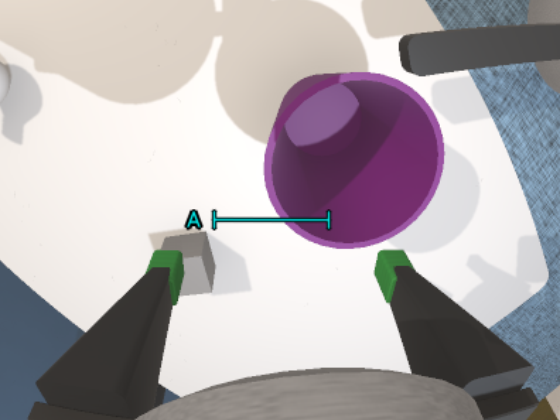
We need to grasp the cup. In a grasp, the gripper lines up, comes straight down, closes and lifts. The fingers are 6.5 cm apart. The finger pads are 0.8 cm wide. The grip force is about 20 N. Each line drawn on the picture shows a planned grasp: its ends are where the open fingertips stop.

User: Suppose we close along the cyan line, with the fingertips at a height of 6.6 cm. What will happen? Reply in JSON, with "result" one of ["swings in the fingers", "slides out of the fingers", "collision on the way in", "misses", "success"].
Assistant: {"result": "collision on the way in"}
